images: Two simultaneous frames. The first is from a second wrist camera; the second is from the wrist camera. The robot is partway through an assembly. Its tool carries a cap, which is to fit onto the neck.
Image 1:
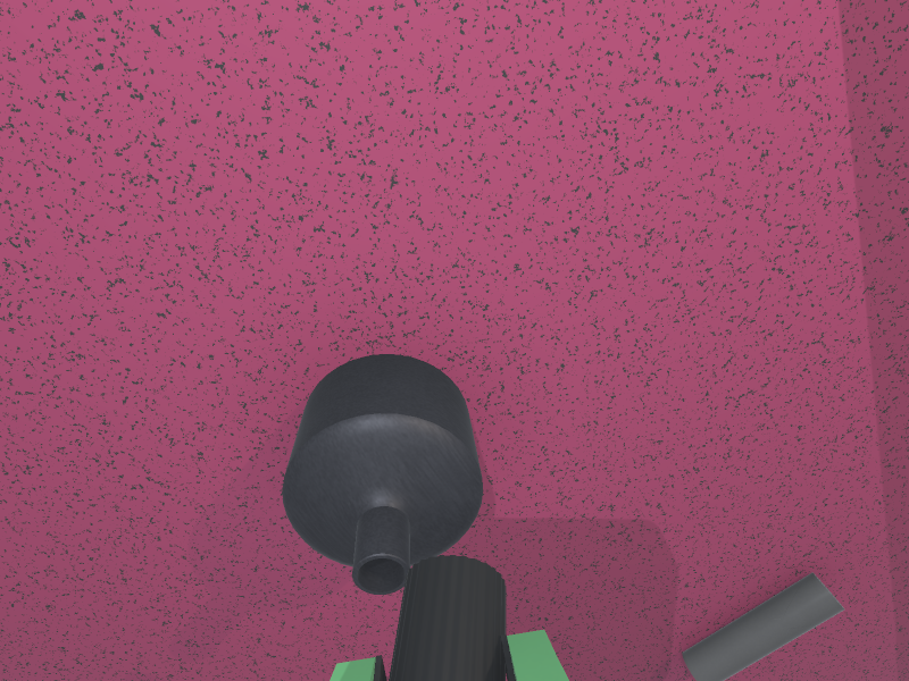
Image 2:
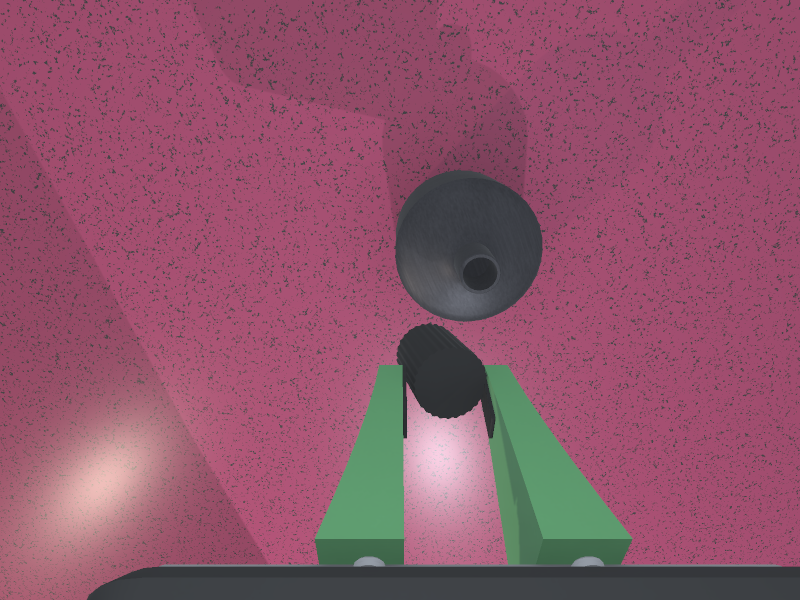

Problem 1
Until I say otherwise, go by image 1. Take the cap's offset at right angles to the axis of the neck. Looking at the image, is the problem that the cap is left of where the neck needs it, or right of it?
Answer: It's right of it.
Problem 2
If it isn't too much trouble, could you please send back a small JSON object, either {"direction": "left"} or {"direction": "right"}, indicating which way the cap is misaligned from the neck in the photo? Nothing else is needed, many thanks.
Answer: {"direction": "right"}
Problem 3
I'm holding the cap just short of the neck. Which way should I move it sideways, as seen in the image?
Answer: Left.
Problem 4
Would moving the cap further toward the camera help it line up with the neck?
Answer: No
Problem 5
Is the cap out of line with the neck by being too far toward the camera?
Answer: Yes
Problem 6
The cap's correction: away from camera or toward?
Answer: Away from the camera.
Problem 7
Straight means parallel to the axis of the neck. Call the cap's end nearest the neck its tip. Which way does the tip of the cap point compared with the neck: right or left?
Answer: Right
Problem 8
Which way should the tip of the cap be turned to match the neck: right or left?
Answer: Left
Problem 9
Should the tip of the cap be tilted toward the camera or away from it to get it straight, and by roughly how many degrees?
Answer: Away from the camera, 10°
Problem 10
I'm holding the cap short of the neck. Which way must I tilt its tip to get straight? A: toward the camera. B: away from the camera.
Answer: B
